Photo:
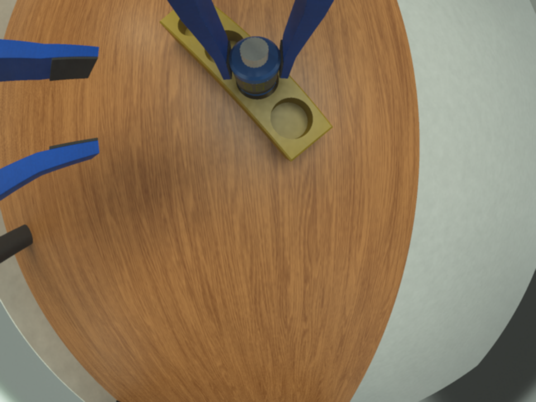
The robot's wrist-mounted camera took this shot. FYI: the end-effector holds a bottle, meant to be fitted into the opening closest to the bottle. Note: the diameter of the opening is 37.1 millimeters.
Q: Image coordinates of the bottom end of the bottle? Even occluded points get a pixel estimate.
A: (256, 77)

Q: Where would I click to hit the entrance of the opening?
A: (257, 79)

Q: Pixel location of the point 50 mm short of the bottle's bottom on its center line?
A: (254, 55)

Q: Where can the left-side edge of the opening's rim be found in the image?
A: (236, 81)

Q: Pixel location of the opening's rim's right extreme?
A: (278, 78)

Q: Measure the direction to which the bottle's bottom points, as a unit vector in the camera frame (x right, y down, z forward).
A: [-0.03, -0.26, 0.97]

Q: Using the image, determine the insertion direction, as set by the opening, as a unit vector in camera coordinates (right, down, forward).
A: [-0.03, -0.26, 0.97]

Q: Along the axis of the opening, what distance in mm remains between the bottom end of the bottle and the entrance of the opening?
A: Hard to tell from this far: roughly 0 to 12 mm. A closer look would settle it.

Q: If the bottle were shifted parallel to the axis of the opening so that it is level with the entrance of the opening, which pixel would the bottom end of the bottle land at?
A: (256, 78)

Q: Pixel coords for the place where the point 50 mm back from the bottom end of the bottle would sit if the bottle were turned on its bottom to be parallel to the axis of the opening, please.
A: (254, 55)

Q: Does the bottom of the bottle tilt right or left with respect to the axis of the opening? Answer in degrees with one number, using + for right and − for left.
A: 0

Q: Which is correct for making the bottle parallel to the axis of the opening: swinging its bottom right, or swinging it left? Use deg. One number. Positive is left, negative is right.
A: 0
